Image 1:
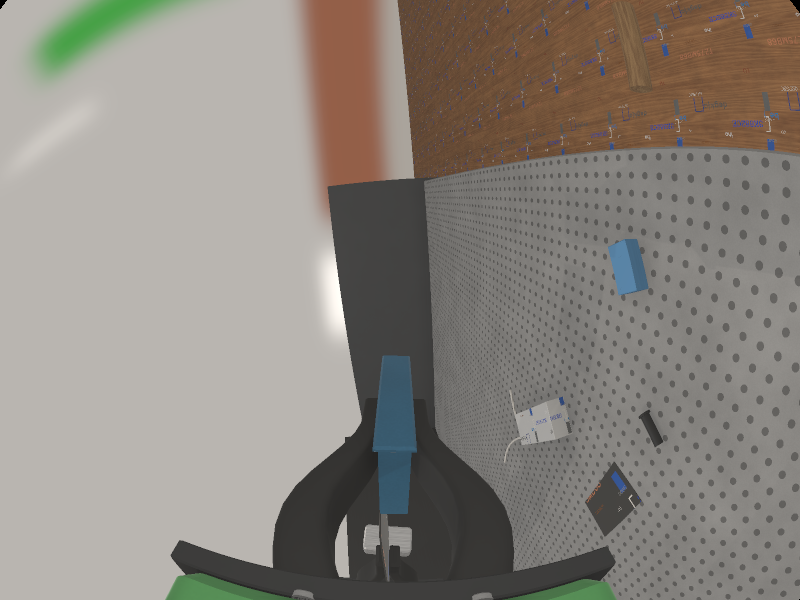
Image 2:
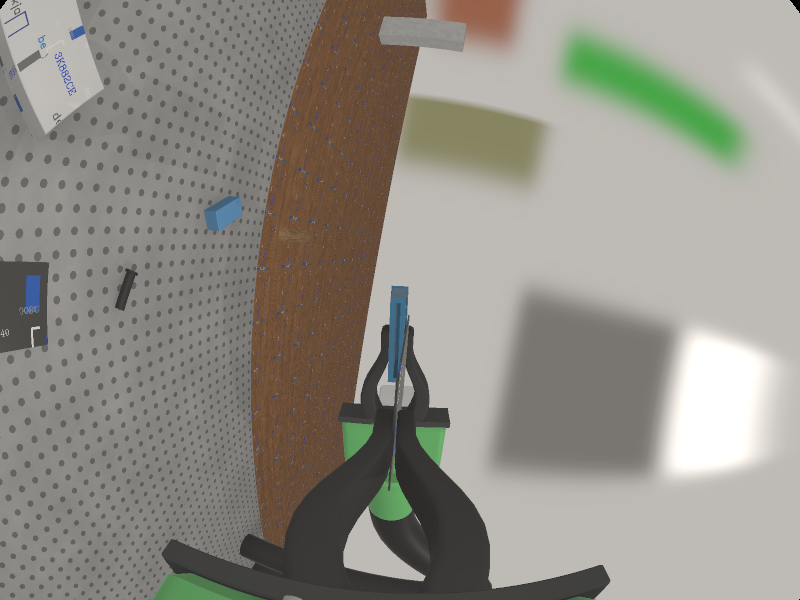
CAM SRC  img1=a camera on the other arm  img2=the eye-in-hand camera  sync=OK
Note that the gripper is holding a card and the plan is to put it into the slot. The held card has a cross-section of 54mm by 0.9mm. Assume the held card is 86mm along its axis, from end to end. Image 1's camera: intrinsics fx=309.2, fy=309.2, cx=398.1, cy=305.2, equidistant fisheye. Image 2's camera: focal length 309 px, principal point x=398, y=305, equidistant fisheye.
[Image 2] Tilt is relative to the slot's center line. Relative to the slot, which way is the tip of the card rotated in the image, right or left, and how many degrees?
Right, 2 degrees

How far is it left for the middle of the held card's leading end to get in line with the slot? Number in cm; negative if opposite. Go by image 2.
0.68

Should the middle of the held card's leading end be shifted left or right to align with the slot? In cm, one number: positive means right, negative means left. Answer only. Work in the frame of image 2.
-0.68

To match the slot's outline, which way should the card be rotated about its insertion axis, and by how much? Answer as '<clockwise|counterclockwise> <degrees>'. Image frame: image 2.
counterclockwise 2

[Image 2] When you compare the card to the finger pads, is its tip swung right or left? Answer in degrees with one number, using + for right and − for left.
3

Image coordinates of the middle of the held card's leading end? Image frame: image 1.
x=380, y=491

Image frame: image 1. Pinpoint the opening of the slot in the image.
x=394, y=459

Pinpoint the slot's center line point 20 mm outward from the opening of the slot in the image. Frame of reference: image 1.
x=394, y=486

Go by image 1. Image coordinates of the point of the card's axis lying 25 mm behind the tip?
x=383, y=517

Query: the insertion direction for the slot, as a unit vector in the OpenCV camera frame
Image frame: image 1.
[0.02, -0.96, -0.28]

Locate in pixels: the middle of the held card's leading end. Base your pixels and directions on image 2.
x=405, y=356

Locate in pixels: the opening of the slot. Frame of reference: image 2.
x=396, y=342

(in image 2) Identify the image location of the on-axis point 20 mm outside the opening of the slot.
x=395, y=353

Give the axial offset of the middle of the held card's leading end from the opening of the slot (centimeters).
2.52

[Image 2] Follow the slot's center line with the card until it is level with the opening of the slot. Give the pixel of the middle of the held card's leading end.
x=406, y=342

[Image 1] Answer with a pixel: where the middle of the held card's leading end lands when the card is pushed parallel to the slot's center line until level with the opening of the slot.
x=379, y=458
